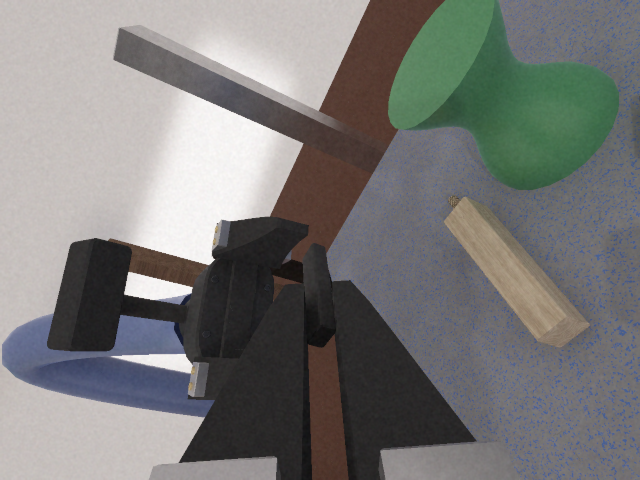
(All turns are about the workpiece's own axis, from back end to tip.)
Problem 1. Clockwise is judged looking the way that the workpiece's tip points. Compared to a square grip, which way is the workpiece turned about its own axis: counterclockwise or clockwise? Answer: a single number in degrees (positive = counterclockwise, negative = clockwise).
-29

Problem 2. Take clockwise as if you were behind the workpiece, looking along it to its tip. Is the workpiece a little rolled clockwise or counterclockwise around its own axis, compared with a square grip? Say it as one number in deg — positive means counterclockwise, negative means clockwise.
-29

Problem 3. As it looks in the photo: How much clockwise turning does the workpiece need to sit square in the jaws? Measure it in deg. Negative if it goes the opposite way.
-29

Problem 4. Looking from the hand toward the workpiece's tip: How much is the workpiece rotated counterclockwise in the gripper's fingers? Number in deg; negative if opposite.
-29
